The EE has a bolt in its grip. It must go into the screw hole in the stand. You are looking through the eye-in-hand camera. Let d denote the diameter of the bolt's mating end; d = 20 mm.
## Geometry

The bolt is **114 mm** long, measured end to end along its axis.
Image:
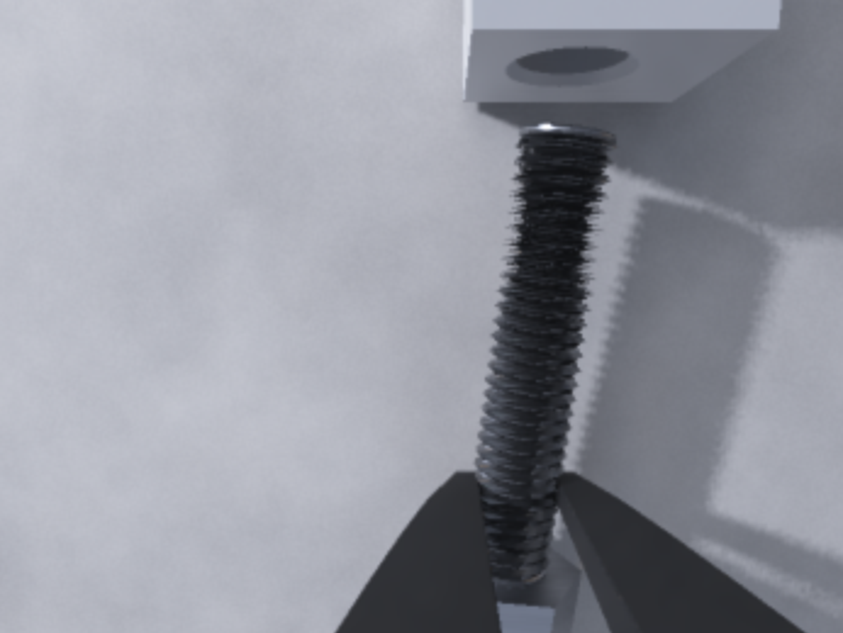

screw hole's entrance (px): (571, 69)
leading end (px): (567, 132)
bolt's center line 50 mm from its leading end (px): (531, 378)
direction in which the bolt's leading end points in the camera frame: [0.11, -0.97, -0.22]
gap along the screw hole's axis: 11.1 mm
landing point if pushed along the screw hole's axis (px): (569, 72)

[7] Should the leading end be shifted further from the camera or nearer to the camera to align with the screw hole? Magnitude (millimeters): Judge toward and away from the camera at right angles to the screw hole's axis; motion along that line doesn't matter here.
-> nearer, 2.0 mm

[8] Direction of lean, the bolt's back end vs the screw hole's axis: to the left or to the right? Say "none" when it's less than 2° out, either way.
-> left

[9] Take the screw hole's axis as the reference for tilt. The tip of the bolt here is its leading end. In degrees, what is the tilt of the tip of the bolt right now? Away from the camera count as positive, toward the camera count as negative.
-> -1.6°

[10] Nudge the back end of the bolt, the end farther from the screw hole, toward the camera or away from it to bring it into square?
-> Toward the camera
